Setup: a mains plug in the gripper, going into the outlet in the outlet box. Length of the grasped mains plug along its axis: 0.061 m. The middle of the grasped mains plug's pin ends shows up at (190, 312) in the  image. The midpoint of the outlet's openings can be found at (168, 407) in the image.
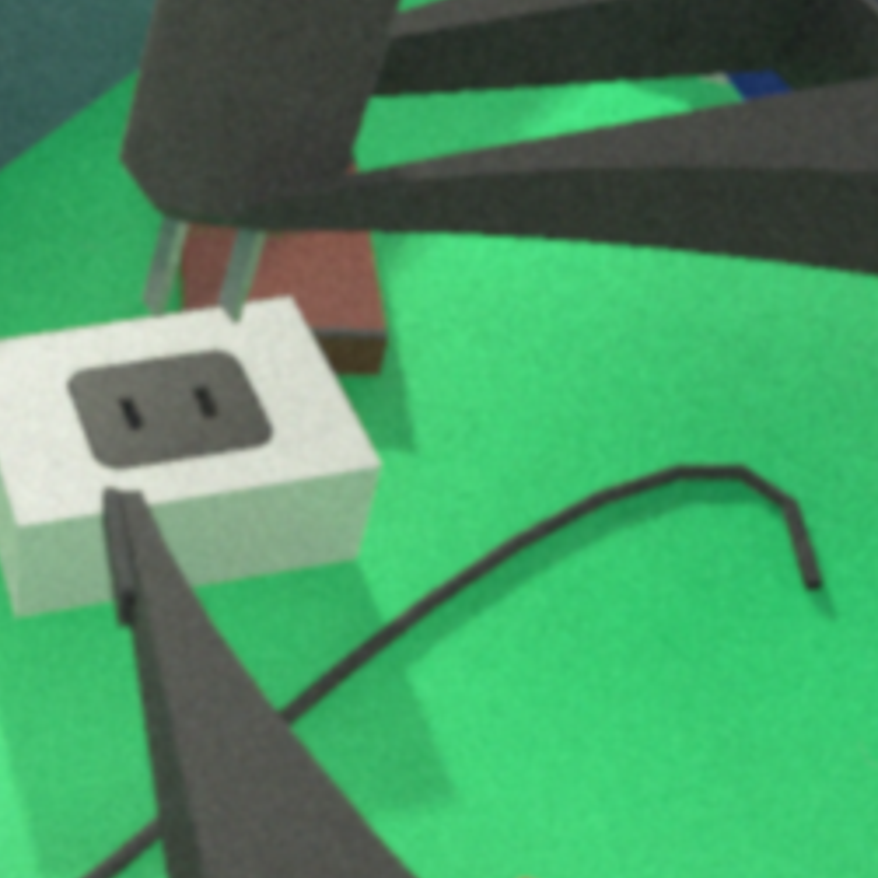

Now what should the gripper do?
Tilt the mains plug's back end 7.9° left and 17.0° closer to the camera, pivoting on its bottom. Move the mains plug 1.7 mm left and 0.8 mm farther from the camera. Then slide it straight in.
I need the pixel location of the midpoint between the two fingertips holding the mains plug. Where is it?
(211, 148)
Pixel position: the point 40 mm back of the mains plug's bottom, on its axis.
(259, 58)
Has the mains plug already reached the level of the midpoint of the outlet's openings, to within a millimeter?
No
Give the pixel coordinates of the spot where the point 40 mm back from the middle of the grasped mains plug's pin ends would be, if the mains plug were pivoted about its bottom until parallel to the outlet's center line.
(217, 87)
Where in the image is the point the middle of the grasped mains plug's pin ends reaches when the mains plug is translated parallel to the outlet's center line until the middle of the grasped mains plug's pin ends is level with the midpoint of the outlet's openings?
(178, 411)
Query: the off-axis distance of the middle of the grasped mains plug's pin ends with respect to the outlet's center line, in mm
1.8 mm
